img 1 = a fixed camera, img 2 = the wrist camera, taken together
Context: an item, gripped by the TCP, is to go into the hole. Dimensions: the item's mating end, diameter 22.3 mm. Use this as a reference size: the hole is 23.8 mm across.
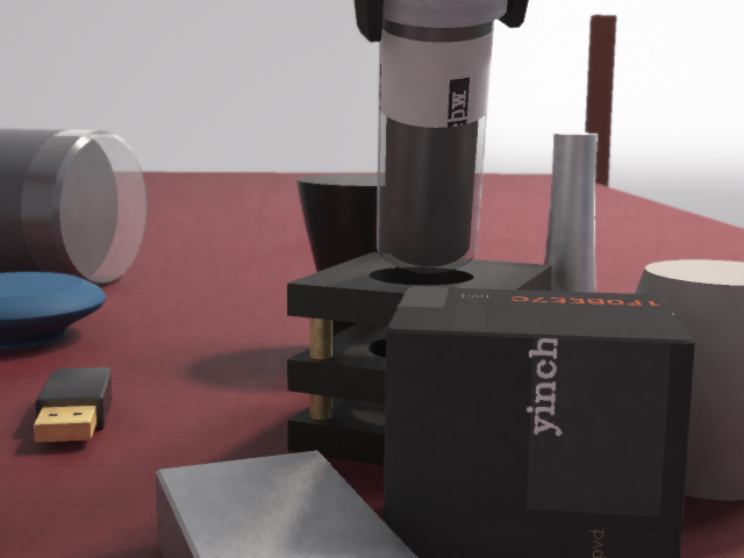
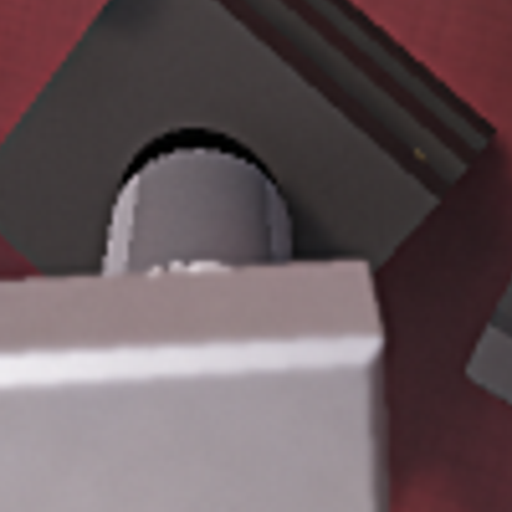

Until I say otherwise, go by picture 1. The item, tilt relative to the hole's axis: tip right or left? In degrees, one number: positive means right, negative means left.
-1

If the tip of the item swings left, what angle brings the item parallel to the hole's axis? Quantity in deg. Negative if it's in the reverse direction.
-1

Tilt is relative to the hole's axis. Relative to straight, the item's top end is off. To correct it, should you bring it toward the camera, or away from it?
away

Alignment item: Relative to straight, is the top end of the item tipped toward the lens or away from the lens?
The top end is tipped 22° toward the lens.

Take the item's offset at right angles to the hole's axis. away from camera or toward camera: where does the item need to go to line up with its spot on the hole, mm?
away from camera, 2.1 mm

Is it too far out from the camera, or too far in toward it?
Too far in toward the camera, 2.1 mm.
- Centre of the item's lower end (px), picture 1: (426, 249)
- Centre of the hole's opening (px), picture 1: (421, 275)
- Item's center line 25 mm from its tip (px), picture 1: (431, 146)
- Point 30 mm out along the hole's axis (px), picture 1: (423, 141)
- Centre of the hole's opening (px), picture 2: (200, 216)
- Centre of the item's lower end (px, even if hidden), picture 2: (200, 229)
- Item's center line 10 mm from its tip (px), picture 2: (199, 263)
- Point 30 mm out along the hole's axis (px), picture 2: (102, 291)
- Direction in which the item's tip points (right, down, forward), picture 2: [0.01, -0.29, 0.96]
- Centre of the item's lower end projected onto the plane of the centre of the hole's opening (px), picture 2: (217, 215)
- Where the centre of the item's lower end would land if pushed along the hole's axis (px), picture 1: (426, 277)

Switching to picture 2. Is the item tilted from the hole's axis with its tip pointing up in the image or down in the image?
Up
